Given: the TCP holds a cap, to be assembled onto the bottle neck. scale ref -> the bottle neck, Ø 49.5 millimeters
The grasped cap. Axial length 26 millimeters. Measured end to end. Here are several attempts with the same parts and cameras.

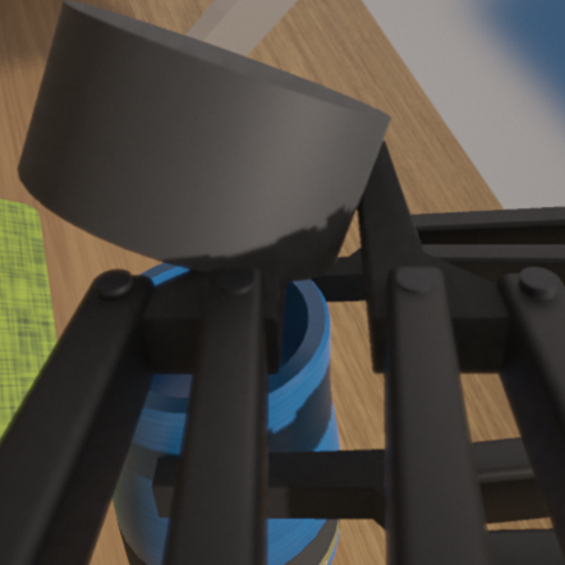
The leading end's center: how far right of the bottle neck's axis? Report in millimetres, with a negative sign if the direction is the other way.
-1.5
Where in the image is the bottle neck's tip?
(210, 319)

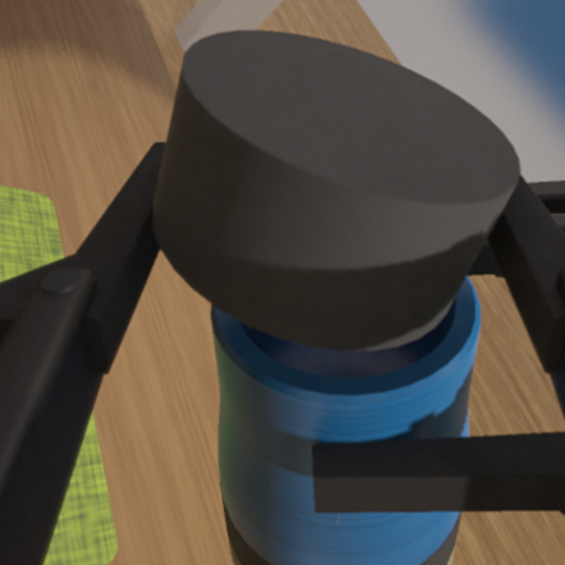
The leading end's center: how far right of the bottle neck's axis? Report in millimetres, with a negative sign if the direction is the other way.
-6.6
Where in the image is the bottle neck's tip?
(344, 292)

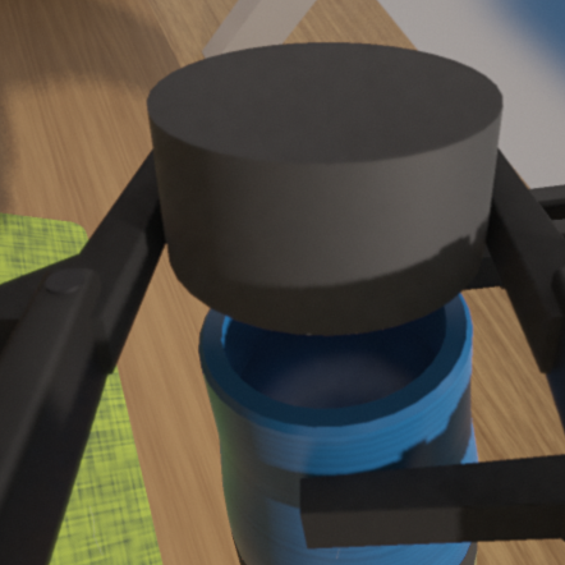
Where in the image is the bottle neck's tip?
(333, 317)
